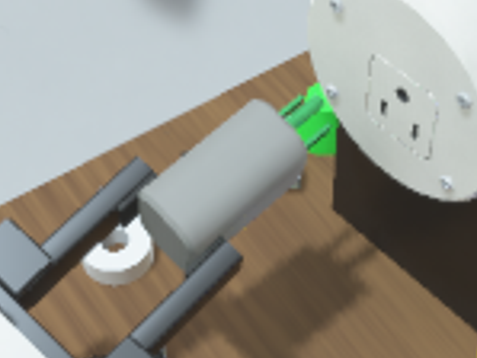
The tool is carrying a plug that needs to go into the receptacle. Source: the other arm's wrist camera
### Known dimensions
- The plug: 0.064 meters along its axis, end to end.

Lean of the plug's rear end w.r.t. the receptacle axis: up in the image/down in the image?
down

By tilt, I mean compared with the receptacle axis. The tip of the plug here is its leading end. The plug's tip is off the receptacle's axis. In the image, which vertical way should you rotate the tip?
Down

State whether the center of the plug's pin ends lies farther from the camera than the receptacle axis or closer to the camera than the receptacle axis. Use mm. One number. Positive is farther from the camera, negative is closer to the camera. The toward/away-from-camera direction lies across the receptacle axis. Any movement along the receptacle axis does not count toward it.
32

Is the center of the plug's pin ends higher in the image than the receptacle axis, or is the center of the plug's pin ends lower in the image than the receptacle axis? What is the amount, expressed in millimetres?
higher, 15 mm

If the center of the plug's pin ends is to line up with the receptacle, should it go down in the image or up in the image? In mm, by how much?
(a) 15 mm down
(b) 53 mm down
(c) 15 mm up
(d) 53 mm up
a

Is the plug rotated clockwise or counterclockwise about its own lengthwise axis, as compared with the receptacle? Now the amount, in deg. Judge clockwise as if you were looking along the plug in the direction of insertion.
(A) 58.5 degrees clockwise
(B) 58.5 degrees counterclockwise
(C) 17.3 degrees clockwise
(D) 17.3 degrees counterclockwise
C

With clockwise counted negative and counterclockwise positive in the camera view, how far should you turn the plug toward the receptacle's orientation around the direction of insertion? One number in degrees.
+17.3°

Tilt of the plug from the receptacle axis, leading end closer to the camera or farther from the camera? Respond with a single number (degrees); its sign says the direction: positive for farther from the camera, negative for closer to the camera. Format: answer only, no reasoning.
-6.5

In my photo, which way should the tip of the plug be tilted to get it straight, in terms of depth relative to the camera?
Away from the camera
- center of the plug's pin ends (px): (317, 107)
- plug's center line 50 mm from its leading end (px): (198, 206)
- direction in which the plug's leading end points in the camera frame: [0.72, -0.63, 0.29]
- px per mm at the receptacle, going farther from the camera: 1.8
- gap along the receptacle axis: 5 mm
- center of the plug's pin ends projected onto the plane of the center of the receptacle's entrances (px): (328, 99)
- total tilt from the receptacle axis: 7.4 degrees
